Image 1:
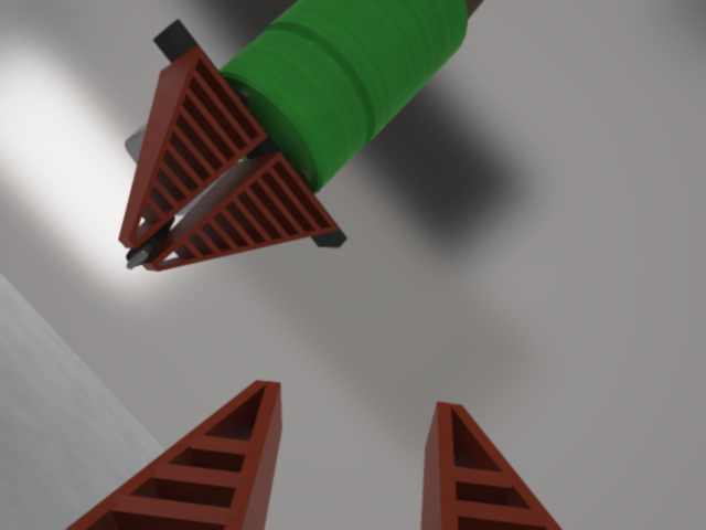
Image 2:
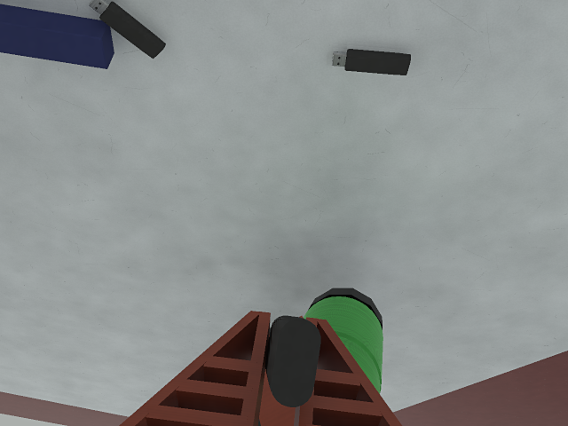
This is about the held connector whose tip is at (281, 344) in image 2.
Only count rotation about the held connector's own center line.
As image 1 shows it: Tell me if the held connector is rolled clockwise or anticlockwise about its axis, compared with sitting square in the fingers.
anticlockwise
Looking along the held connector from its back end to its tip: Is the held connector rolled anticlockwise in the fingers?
no
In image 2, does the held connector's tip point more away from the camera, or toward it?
away
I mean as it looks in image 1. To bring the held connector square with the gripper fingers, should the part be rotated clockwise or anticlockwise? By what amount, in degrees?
clockwise, 3°
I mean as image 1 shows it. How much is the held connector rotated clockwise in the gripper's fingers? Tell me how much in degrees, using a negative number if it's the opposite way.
-3
